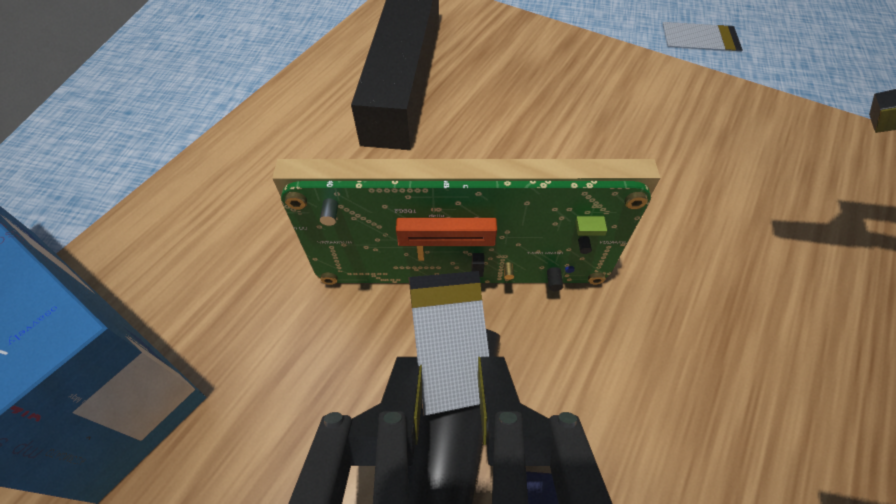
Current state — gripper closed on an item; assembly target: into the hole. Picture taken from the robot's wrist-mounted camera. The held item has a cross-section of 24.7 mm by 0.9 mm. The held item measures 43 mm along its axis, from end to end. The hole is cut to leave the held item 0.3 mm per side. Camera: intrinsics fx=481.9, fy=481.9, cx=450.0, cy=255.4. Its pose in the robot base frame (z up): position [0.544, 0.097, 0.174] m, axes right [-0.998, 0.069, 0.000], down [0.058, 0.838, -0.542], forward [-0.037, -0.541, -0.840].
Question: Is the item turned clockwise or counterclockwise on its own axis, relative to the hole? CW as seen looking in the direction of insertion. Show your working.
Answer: Across its leading end, its midline runs from (409, 277) to (477, 271)
Matched to the hole, that would run from (407, 278) to (481, 269)
So it's rolled about 20° clockwise
Answer: clockwise

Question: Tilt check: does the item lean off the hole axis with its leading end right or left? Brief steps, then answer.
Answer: Leading end at (444, 274)
30 mm back along its center line: (455, 366)
If it were straight, that would be at (443, 361)
The difference has a component of 11.7 px right
At about 3.23 px/mm, that's 11.7 / 3.23 = 3.6 mm
Its rear end leans asin(3.6 / 30) = 7° that way, so its leading end points left
Answer: left

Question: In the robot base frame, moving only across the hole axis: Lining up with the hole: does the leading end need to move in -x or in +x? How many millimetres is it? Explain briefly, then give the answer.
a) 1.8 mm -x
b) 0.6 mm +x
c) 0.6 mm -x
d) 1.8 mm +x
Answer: Move right ≈ 0.6 mm, along [-1.00, 0.07, -0.01]
Move away from the camera ≈ -3.0 mm, along [0.01, 0.00, -1.00]
x: 0.6 × -1.0 + -3.0 × 0.01 = -0.6 mm
Answer: c

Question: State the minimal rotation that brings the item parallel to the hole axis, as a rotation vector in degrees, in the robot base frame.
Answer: [26, -2, -7]

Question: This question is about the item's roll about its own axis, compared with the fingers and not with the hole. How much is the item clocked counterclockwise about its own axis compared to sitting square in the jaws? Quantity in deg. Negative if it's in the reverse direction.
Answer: -22

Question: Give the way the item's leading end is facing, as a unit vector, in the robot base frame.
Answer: [0.06, -0.90, 0.44]

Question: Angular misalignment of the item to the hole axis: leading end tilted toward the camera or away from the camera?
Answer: toward

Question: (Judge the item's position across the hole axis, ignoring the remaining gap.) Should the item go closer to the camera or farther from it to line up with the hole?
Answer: Closer

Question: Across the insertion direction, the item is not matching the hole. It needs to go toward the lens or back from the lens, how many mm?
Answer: Toward the lens, 3.0 mm.
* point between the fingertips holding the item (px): (450, 368)
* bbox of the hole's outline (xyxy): [409, 237, 484, 240]
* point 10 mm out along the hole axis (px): (446, 263)
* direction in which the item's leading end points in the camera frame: [-0.12, -0.99, 0.11]

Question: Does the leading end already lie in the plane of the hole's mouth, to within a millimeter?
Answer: no
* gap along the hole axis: 12.2 mm
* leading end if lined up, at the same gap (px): (446, 269)
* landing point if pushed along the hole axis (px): (444, 243)
